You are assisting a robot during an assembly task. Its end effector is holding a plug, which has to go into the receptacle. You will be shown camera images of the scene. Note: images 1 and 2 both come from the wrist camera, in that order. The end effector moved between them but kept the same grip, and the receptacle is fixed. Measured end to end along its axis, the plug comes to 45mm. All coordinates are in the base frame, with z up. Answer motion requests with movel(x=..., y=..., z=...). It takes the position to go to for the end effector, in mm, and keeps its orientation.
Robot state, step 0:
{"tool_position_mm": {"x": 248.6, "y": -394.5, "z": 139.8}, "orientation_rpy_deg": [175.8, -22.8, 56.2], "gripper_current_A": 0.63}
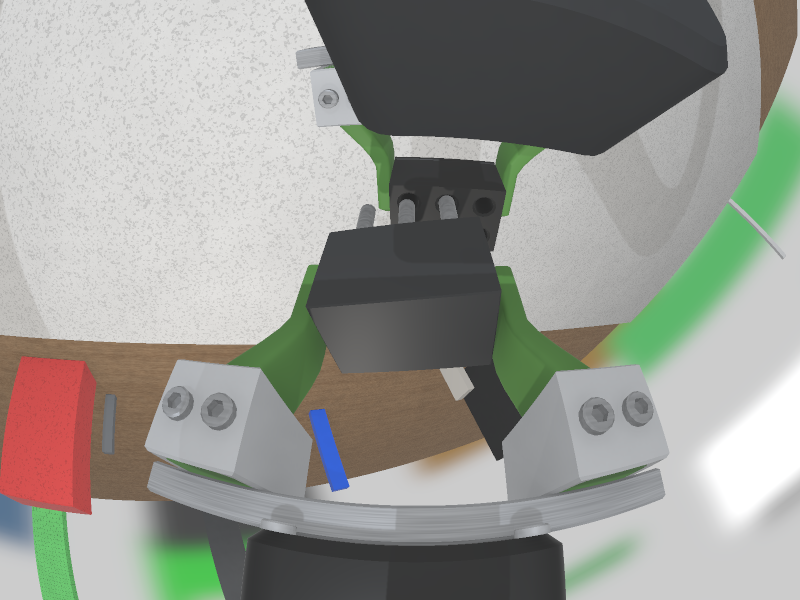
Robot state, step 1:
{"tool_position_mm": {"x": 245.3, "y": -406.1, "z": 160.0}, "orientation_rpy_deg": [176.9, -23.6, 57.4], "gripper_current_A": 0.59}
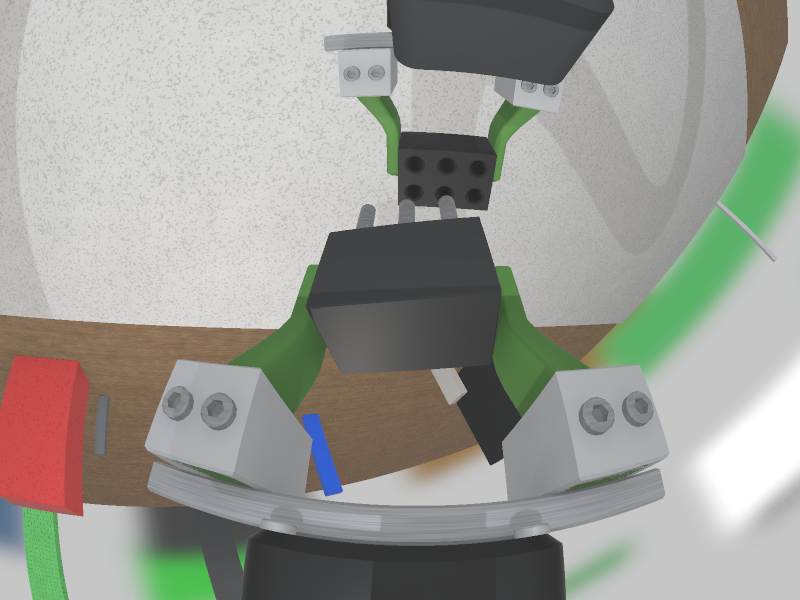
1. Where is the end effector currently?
{"x": 245.3, "y": -406.1, "z": 160.0}
